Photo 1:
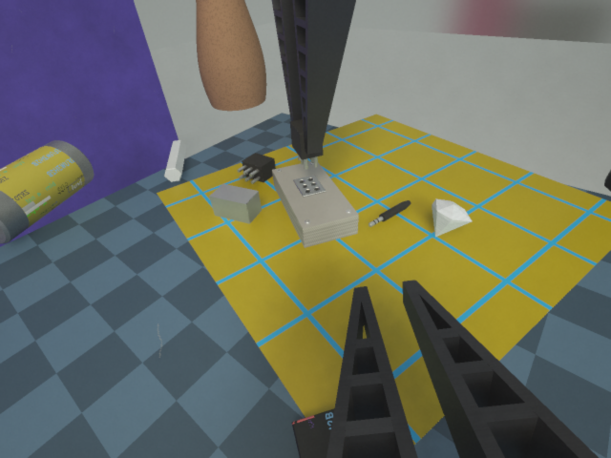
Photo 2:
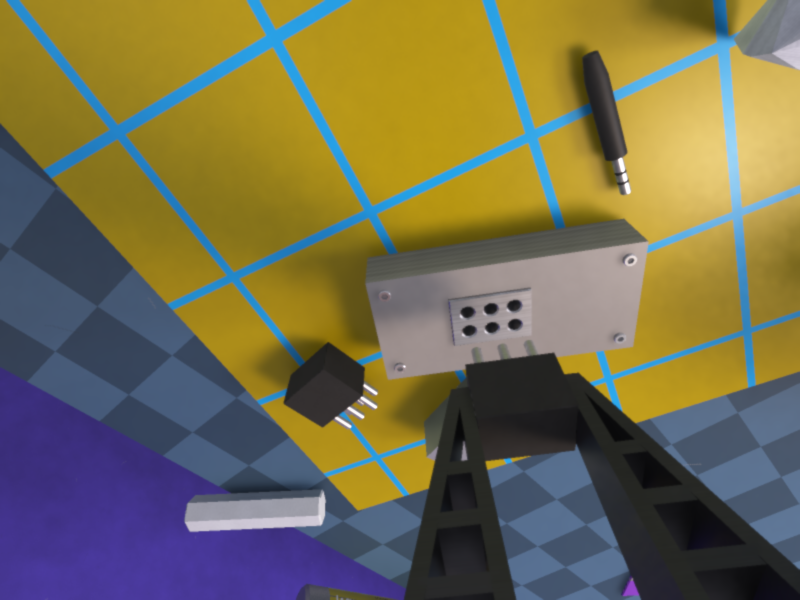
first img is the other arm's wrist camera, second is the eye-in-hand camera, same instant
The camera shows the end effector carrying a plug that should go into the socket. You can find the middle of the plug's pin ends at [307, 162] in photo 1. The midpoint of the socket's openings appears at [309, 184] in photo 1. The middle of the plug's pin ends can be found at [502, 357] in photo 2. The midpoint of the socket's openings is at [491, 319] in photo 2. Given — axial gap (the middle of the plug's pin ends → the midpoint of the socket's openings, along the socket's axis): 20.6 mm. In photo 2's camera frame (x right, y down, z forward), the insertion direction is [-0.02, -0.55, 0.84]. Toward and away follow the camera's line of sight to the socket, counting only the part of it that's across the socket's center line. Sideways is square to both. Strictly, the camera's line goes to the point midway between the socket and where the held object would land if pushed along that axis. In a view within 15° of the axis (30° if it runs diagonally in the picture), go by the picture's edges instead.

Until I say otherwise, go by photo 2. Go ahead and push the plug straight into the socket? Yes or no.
Yes. It's lined up and straight, so push it straight in.
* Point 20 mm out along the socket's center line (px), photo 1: [307, 163]
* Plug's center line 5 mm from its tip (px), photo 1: [307, 157]
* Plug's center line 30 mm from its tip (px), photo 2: [526, 432]
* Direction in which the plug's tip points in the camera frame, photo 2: [-0.02, -0.54, 0.84]
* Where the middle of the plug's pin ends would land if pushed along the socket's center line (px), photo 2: [490, 319]
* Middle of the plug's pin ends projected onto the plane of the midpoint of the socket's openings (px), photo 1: [309, 184]

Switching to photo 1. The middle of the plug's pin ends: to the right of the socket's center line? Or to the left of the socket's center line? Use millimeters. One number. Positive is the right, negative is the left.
0
